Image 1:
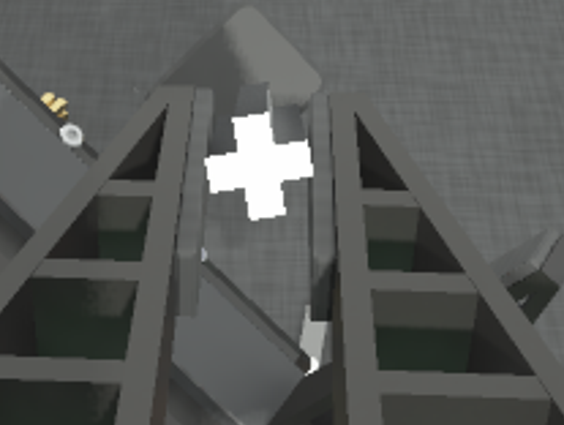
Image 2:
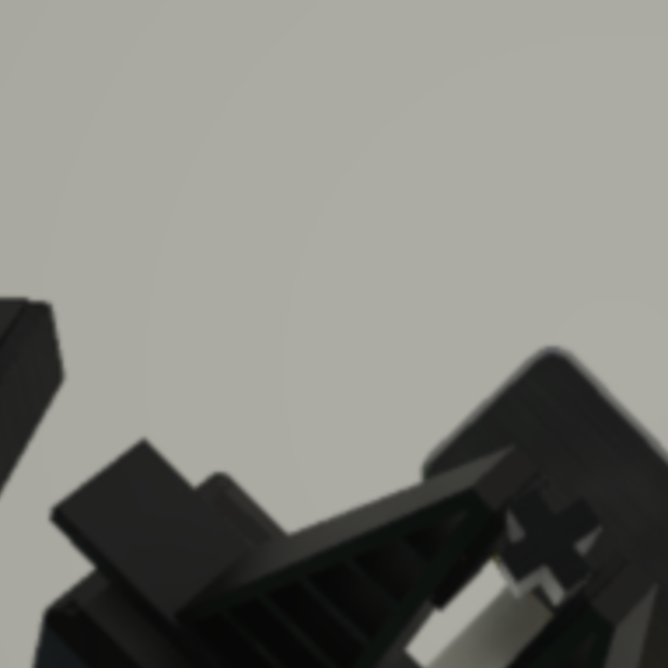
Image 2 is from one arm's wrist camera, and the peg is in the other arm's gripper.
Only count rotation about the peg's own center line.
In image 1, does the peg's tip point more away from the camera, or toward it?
away
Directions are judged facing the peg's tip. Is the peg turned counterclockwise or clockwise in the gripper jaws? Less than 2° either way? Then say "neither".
clockwise
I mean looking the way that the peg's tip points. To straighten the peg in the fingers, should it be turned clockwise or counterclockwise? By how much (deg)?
clockwise, 12°
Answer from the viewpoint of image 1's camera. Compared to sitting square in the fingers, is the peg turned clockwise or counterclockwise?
counterclockwise
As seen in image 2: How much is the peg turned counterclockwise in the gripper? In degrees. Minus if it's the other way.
-12
